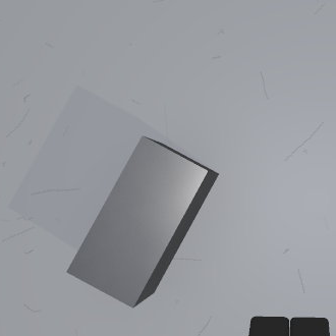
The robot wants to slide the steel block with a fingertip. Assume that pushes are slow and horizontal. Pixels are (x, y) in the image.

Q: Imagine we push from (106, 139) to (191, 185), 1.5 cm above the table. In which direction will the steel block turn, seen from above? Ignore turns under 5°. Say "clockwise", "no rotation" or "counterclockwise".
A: clockwise
